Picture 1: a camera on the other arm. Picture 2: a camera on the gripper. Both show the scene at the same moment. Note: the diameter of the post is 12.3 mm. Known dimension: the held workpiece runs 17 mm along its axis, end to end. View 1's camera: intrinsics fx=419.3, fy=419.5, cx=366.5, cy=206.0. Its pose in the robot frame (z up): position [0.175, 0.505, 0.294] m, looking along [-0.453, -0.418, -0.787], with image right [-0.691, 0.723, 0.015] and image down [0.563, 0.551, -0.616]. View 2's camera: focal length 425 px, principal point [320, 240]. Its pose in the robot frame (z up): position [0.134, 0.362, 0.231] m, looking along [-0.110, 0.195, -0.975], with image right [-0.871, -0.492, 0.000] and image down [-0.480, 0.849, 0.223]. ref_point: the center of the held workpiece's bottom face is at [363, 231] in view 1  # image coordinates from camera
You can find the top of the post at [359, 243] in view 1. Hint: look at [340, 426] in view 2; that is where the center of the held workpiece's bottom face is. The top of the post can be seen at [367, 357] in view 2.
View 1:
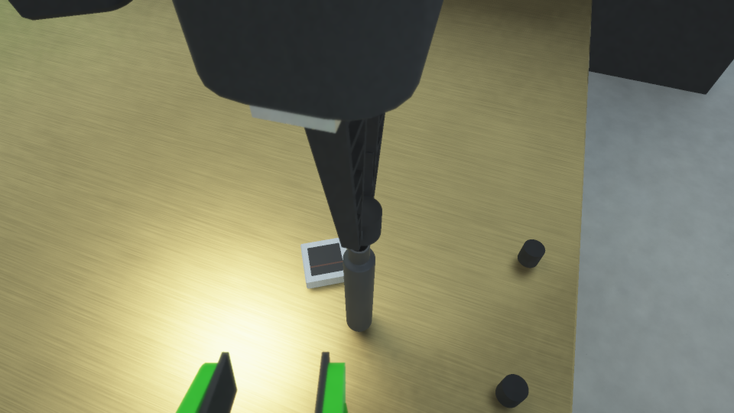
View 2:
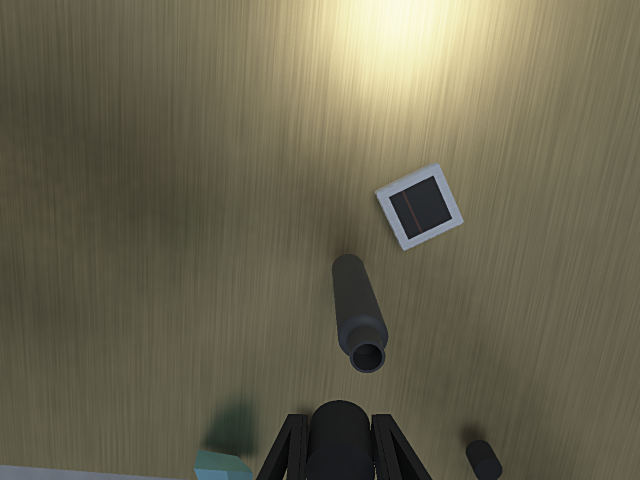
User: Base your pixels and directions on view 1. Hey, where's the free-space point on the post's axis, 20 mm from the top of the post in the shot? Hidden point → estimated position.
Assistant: [359, 222]

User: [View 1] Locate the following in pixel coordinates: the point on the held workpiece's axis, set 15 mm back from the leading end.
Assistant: [363, 213]

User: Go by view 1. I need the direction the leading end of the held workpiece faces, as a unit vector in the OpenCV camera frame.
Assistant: [0.00, 0.58, 0.81]

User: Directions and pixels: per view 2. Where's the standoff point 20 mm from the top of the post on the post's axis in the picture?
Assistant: [374, 390]

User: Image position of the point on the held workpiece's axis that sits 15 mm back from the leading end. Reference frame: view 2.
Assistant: [340, 466]

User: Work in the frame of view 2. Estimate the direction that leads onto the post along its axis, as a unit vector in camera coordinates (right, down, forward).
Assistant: [0.00, -0.22, 0.97]

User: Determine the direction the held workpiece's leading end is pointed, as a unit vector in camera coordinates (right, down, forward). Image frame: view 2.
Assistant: [0.04, -0.22, 0.97]

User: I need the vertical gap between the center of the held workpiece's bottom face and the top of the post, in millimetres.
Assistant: 29.3 mm

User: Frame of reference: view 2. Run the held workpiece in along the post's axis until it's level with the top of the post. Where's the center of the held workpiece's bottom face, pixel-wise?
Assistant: [336, 370]

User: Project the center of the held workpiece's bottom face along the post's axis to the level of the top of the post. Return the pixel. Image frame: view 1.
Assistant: [363, 262]

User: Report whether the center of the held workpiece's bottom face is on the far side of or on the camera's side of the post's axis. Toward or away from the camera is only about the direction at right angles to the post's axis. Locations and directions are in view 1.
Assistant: Camera's side

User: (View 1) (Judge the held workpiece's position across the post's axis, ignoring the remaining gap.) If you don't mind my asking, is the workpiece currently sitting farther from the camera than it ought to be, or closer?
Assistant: closer

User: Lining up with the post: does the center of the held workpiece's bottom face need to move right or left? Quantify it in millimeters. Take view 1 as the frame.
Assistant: Left, 2.3 mm

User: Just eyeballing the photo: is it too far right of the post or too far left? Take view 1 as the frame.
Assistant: It's too far right.

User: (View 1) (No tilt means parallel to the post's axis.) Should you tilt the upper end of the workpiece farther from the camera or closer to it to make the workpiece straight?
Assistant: farther

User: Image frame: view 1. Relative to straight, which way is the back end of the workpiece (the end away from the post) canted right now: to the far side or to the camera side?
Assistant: Camera side

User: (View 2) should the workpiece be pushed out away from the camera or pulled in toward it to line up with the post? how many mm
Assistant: pulled in toward the camera, 3.5 mm

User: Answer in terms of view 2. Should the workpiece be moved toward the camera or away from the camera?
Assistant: toward the camera
